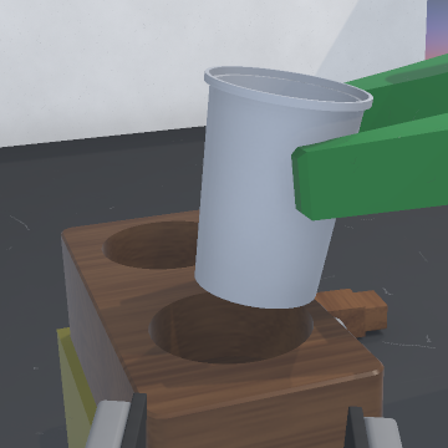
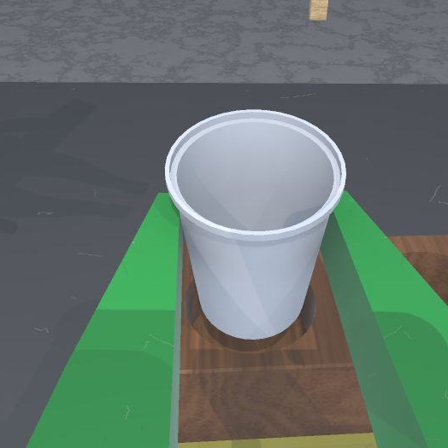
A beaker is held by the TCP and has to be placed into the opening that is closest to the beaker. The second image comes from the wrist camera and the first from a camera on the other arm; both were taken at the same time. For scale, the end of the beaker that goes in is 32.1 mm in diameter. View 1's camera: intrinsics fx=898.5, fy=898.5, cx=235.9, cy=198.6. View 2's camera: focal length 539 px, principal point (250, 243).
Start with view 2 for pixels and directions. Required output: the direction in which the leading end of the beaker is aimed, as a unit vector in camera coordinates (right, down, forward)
[-0.02, 0.63, 0.78]
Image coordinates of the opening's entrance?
(250, 300)
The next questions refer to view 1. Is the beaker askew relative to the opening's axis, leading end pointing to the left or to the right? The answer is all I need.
left
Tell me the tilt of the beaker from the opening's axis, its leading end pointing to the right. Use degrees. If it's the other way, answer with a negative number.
-10
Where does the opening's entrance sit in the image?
(231, 323)
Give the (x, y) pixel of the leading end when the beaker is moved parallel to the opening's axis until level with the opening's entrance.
(256, 320)
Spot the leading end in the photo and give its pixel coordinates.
(255, 282)
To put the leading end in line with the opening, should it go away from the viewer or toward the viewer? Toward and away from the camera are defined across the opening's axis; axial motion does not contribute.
toward
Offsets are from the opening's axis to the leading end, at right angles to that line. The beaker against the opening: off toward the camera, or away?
away
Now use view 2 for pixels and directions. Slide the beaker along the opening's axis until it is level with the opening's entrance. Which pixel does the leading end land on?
(250, 316)
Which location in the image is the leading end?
(251, 293)
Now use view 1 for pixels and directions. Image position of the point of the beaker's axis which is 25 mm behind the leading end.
(270, 192)
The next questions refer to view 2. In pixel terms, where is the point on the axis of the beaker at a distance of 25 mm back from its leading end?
(253, 242)
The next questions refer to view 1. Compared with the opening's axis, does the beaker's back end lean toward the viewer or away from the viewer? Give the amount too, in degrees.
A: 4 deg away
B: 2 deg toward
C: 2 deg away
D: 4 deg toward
C
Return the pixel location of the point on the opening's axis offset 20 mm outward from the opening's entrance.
(228, 253)
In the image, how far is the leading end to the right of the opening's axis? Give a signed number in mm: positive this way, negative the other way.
7
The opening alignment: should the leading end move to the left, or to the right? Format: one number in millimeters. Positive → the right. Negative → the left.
-7
